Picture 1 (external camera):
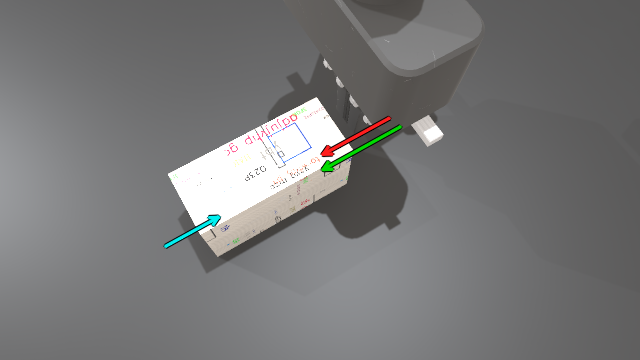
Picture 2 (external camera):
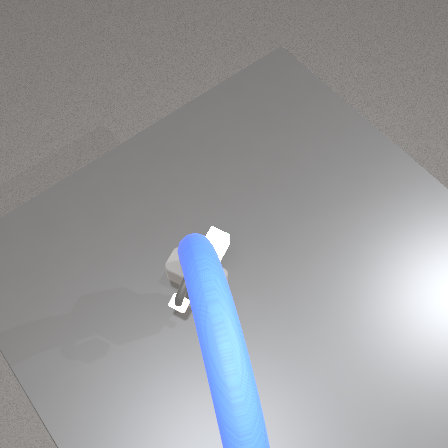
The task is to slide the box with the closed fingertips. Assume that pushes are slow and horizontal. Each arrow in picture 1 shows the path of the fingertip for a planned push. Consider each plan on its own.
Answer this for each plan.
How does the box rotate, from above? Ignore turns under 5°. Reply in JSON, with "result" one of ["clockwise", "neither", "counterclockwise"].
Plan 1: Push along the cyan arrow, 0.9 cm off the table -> {"result": "neither"}
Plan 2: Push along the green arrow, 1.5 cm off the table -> {"result": "neither"}
